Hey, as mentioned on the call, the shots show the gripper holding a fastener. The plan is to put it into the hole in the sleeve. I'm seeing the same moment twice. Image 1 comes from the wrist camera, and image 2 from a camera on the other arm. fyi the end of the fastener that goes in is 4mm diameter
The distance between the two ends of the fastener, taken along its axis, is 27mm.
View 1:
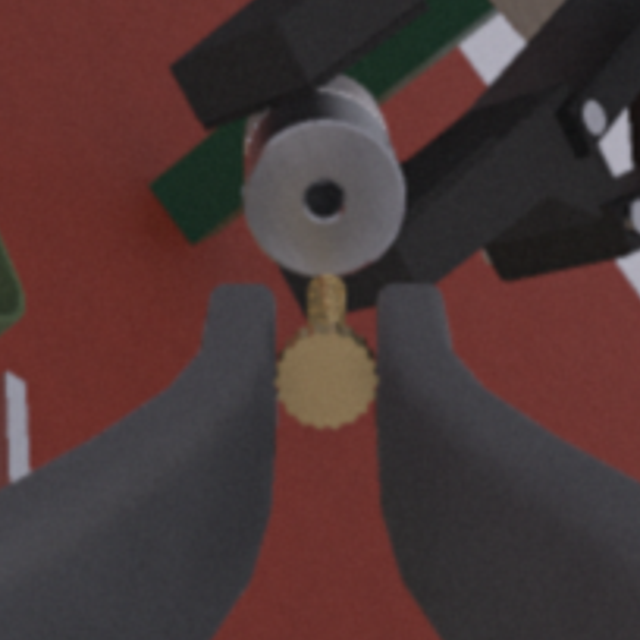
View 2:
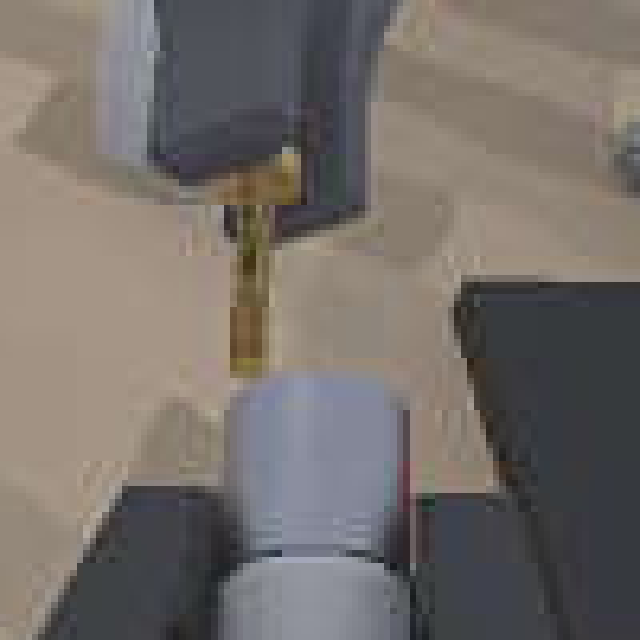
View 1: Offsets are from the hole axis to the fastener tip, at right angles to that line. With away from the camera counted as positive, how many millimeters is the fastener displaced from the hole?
8.2 mm

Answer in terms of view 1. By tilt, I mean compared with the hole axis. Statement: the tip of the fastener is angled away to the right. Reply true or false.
true

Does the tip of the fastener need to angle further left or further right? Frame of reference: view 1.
Further left

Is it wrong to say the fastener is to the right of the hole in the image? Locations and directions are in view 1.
Yes

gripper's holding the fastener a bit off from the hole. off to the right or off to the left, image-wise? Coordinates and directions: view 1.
to the left
